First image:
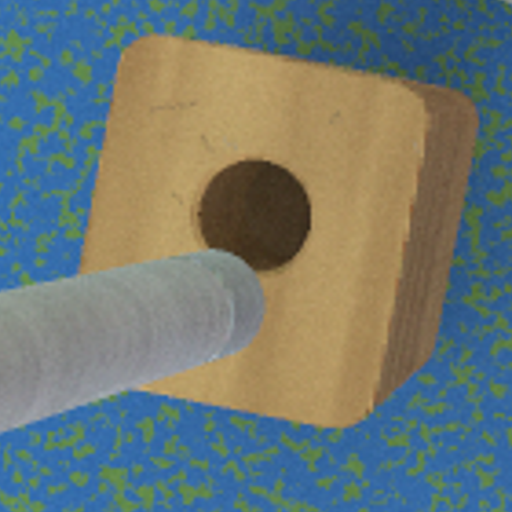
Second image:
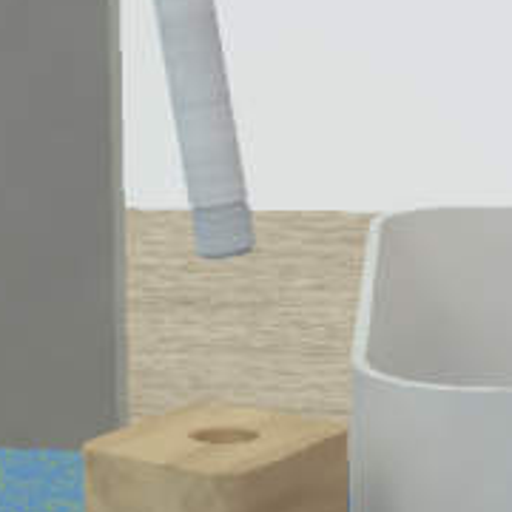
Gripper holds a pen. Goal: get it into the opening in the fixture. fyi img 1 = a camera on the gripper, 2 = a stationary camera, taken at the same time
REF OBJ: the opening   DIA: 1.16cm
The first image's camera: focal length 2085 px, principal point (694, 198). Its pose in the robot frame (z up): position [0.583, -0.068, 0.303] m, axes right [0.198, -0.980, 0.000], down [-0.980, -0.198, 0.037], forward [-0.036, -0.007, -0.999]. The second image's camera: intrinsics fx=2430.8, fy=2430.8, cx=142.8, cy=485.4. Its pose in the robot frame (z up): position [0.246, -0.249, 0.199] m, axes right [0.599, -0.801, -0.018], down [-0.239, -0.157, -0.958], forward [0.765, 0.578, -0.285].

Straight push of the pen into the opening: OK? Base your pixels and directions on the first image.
Not yet. Tilt the pen's rear end 10 deg right, pivoting on its leading end. Shift the pen 3.5 mm left and 6.1 mm up in the image. Then push it straight in.
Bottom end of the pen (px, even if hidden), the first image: (217, 302)
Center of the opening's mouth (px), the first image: (253, 216)
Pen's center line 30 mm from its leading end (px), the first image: (54, 346)
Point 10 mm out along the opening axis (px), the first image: (231, 220)
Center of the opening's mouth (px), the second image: (224, 433)
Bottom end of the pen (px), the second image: (227, 254)
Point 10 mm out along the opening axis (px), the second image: (224, 374)
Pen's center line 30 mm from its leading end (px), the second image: (195, 67)
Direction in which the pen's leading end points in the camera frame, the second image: [0.18, 0.96, 0.23]
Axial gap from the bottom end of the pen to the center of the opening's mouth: 31.5 mm
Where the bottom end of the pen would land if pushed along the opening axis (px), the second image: (229, 444)
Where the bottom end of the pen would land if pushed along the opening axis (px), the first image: (288, 275)
